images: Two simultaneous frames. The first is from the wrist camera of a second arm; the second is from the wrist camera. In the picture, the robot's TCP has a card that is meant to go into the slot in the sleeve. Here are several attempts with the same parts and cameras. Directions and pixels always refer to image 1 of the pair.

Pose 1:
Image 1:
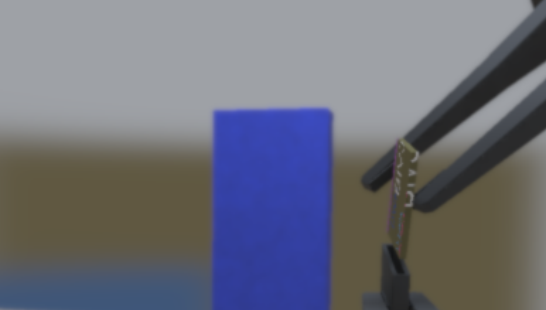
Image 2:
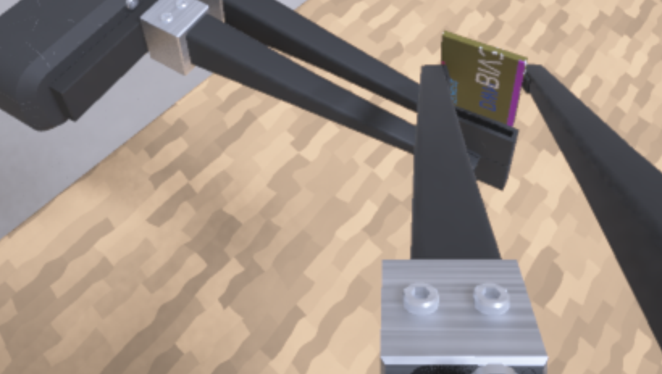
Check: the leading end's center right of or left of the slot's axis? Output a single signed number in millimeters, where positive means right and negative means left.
0.0
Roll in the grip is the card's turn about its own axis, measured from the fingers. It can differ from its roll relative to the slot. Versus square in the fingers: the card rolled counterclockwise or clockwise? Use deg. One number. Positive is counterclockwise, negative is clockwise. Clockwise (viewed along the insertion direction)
-25.4
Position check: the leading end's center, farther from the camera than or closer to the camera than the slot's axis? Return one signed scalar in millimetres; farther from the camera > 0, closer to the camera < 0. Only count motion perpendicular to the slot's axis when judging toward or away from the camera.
0.0
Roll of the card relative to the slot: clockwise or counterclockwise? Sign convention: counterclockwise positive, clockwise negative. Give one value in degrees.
1.5
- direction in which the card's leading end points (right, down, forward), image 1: [-0.05, 0.95, 0.32]

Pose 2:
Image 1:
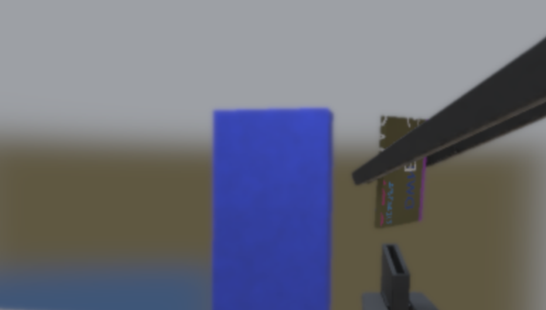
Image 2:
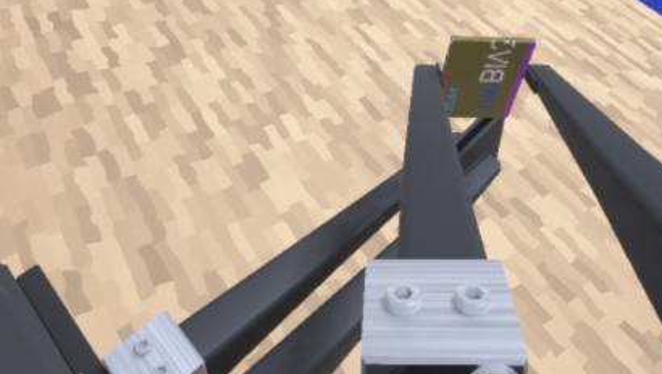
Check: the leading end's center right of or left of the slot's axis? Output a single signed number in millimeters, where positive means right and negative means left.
0.7
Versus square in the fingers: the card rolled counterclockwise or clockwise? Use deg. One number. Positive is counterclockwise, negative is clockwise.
6.5
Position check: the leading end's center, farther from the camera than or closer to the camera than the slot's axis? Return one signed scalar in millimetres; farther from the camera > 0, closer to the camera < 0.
-4.9
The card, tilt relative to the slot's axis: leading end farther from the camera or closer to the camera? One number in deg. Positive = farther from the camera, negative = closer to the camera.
-9.4
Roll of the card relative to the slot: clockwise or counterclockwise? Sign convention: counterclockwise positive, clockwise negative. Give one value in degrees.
-40.3
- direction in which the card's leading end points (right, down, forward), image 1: [-0.04, 0.99, 0.16]

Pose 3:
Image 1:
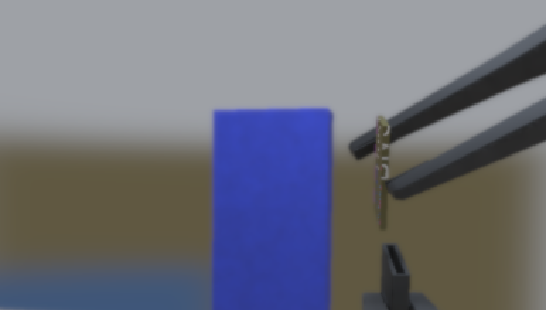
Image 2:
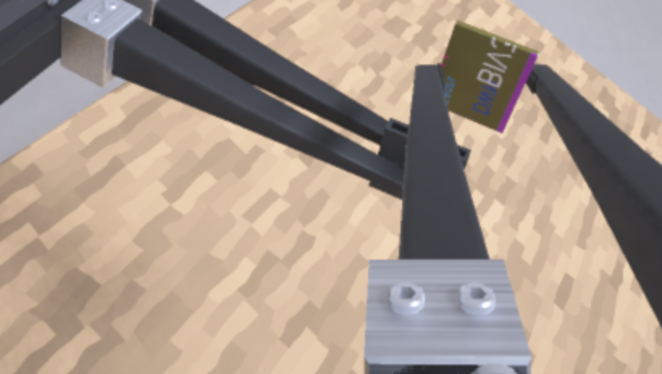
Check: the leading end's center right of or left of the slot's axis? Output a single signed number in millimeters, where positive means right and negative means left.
-5.4
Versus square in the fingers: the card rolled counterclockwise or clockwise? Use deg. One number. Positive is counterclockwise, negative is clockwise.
-20.7
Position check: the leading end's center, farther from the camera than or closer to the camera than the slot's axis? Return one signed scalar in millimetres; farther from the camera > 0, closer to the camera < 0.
7.5
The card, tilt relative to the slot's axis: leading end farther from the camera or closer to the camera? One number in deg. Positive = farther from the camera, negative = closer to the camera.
0.1
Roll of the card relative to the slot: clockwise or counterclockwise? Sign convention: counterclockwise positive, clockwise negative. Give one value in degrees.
-2.0
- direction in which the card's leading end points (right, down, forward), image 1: [0.02, 0.95, 0.32]

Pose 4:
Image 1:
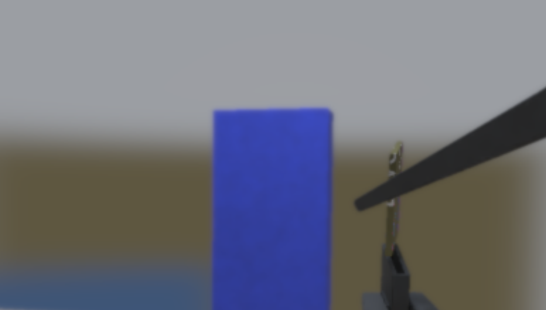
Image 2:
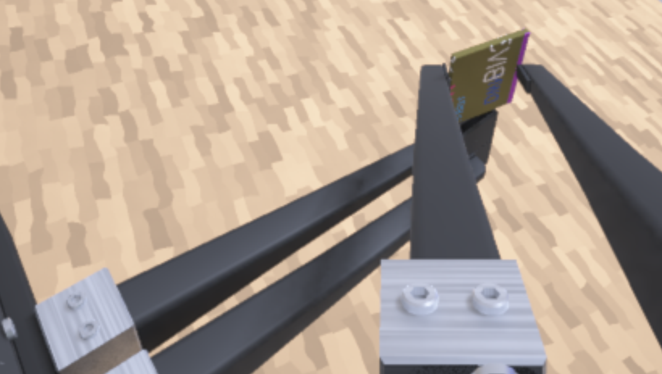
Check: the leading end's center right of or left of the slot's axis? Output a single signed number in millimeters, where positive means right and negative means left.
-1.2
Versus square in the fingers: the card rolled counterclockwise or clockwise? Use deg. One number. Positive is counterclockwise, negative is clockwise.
25.1
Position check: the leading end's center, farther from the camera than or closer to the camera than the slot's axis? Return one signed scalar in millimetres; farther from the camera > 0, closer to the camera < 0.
6.3
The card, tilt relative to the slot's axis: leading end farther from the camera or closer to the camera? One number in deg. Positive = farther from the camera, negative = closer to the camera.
-0.9
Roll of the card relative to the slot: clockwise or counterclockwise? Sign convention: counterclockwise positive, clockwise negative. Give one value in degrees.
-13.5
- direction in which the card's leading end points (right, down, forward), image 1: [0.00, 0.95, 0.30]

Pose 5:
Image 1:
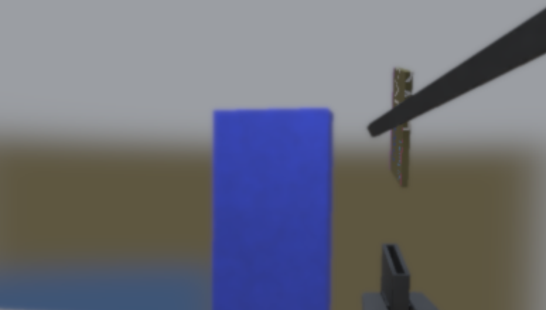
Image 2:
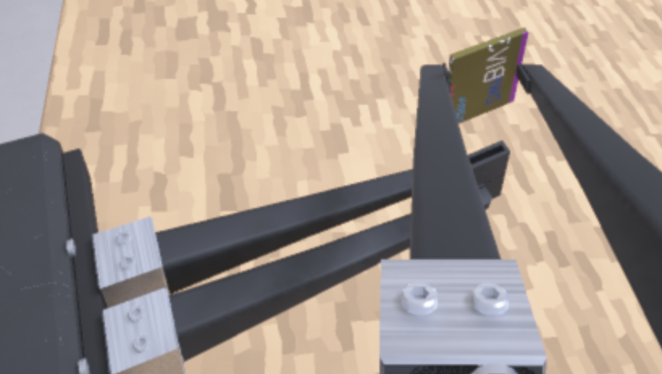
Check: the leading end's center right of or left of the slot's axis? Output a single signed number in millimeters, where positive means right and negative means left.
-0.2
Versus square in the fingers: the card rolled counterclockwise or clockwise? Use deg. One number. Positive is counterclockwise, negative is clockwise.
25.2
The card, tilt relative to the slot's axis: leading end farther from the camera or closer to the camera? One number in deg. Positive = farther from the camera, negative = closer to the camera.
-0.2
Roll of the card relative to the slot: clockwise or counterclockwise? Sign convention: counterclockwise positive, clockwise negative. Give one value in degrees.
0.0
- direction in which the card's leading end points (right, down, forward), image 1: [0.02, 0.95, 0.31]
